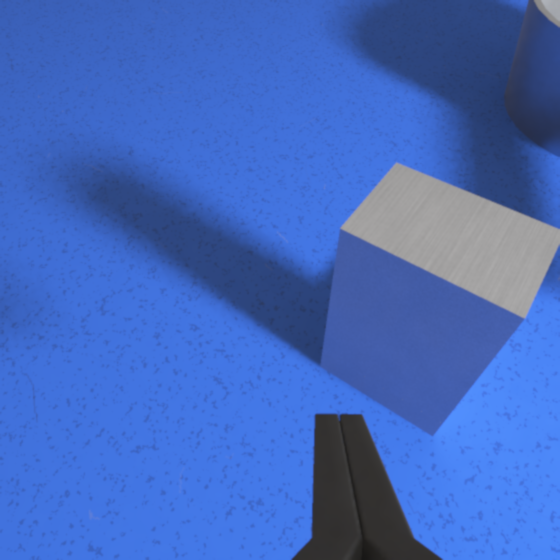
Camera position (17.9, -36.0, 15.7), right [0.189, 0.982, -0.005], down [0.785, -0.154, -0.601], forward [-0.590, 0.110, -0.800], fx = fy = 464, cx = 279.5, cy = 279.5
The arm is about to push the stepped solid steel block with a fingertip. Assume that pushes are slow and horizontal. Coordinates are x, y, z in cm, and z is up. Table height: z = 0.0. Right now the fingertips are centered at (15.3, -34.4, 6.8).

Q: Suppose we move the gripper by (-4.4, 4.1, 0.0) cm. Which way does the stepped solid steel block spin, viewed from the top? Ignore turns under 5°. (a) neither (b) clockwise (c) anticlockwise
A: a

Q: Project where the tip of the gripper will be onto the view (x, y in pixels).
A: (448, 236)

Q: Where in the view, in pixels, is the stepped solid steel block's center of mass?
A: (421, 308)
